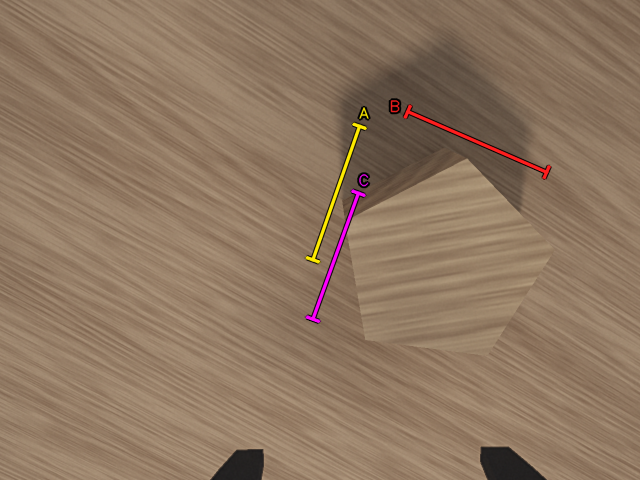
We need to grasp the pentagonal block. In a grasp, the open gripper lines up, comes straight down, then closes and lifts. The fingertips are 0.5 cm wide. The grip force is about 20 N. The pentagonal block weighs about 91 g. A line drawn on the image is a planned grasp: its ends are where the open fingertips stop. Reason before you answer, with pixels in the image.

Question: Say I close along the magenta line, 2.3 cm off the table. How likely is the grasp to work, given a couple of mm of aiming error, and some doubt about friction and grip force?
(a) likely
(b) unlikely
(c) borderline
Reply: Open fingertips: (312, 319) and (358, 193)
Way in: clear.
The fingers overlap it by 1.5 cm from their tips.
They meet a corner or a slope.
That's too steep for friction to hold.
Answer: b
